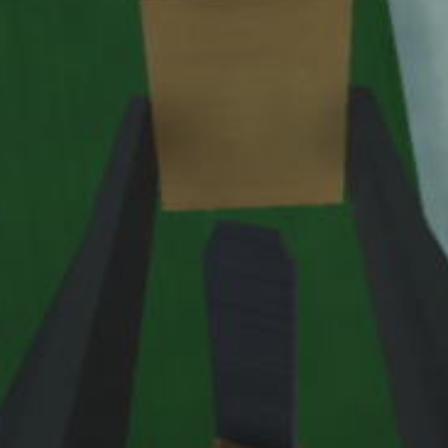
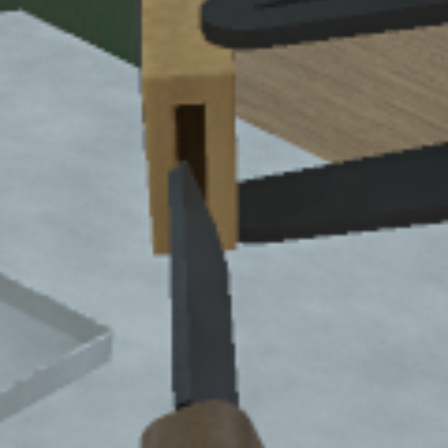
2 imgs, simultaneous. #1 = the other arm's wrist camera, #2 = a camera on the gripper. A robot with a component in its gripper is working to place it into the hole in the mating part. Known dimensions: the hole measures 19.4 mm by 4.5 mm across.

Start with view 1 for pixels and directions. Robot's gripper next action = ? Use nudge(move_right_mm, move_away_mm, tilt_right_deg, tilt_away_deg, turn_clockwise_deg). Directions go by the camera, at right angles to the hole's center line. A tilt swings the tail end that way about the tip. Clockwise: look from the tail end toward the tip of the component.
nudge(0.8, 0.7, 0, 0, 21)
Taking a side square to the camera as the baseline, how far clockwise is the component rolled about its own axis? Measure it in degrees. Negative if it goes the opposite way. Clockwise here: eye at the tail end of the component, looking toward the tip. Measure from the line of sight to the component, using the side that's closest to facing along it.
-20
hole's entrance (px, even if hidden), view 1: (250, 182)
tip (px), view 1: (247, 226)
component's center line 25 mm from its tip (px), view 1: (251, 326)
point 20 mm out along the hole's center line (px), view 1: (253, 269)
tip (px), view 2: (197, 193)
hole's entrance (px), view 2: (191, 169)
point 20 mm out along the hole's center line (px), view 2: (194, 237)
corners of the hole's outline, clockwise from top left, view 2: (173, 107), (204, 105), (208, 227), (179, 229)
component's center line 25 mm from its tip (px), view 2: (202, 286)
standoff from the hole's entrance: 9.0 mm
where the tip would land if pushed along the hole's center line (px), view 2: (196, 164)
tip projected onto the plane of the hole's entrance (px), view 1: (245, 185)
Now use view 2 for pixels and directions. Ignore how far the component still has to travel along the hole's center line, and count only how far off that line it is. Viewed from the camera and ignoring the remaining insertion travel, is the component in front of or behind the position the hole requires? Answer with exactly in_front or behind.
in_front
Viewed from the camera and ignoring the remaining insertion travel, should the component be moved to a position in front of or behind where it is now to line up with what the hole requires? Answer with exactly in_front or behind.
behind
